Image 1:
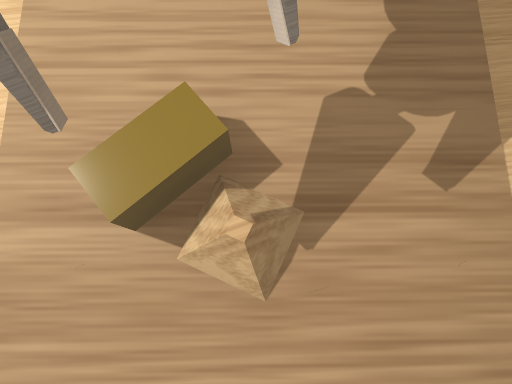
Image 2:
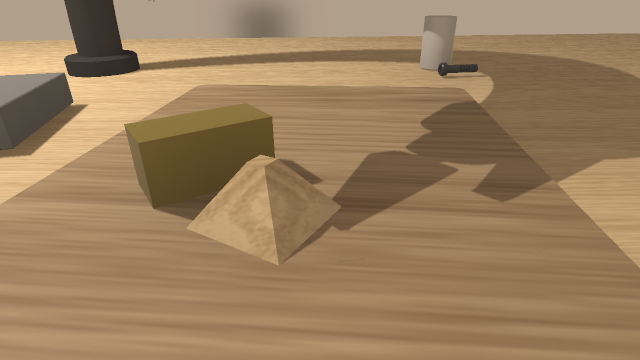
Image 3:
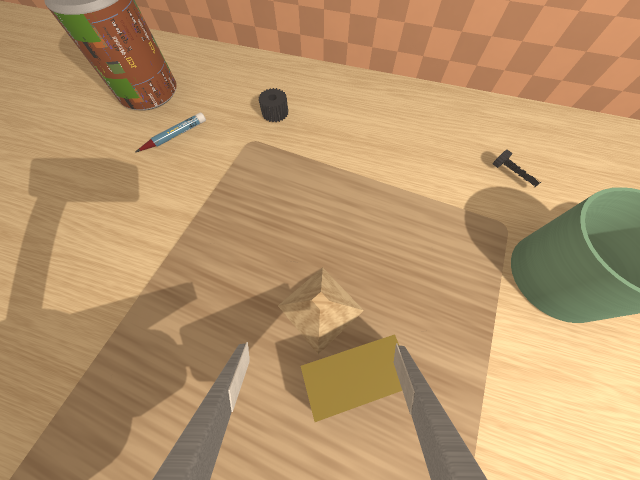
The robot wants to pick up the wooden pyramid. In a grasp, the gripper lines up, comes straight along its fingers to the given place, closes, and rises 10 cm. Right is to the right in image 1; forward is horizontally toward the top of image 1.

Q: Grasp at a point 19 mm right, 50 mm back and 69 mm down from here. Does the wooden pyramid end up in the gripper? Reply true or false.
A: false
